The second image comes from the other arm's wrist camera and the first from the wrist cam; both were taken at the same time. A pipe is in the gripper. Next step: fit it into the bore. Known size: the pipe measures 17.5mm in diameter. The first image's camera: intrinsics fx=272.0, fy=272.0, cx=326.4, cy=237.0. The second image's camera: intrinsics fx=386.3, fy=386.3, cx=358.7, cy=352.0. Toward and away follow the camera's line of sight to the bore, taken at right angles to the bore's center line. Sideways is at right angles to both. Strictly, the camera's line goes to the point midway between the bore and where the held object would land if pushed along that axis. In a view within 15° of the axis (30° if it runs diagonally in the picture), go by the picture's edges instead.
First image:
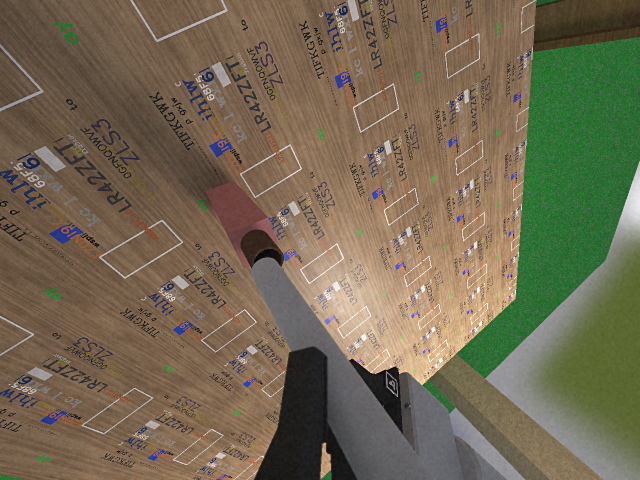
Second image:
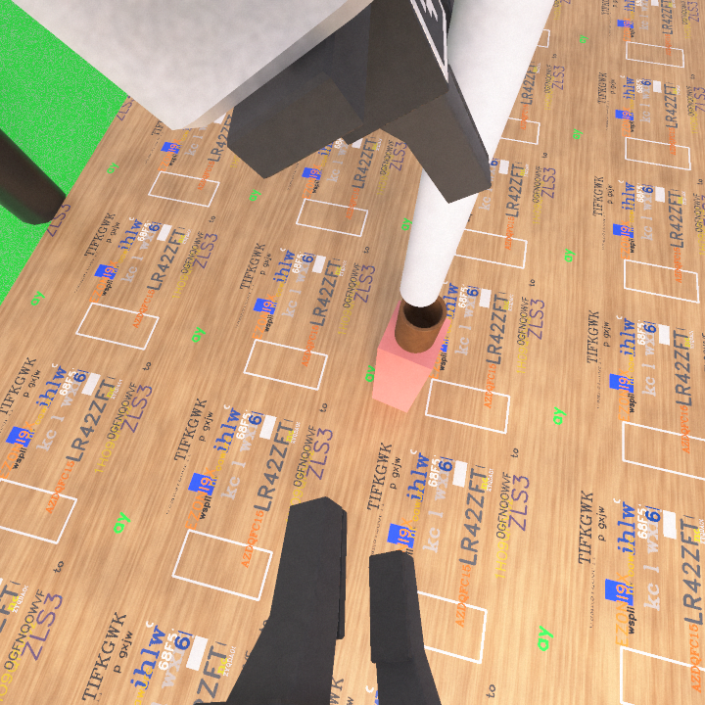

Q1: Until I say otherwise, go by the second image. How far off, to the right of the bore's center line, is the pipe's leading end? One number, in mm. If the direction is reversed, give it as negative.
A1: -4.4

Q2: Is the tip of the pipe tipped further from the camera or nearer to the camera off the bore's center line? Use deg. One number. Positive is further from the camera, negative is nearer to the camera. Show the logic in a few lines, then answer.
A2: If it were straight, the pipe would be seen about 30° from end-on
It's seen about 30° from end-on
Its rear end leans 30 - 30 = 0°
So: 0

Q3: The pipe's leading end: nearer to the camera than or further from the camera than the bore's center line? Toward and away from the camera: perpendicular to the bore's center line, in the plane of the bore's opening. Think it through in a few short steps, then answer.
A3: The second image: tip at [419, 289], bore at [423, 309]
The first image: tip at [265, 270], bore at [268, 261]
Let g be the gap along the axis, d the offset away from the second image's camera, and s the offset to the right in the second image
s ≈ -4.4 mm
In the second image it looks 8.1 mm out along the axis: 0.46 g + 0.89 d + 0.02 s = 8.1
In the first image it looks 3.4 mm out along the axis: 0.55 g - 0.83 d + 0.06 s = 3.4
Solving: g = 11.5 mm, d = 3.2 mm
So: further
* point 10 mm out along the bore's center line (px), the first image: [272, 269]
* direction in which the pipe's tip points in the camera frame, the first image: [-0.48, -0.39, 0.79]
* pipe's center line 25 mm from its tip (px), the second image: [428, 257]
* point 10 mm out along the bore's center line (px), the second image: [426, 299]
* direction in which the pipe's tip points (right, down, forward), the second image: [0.01, 0.34, 0.94]
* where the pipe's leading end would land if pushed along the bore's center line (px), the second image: [416, 301]
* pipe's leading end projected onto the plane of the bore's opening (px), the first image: [260, 261]
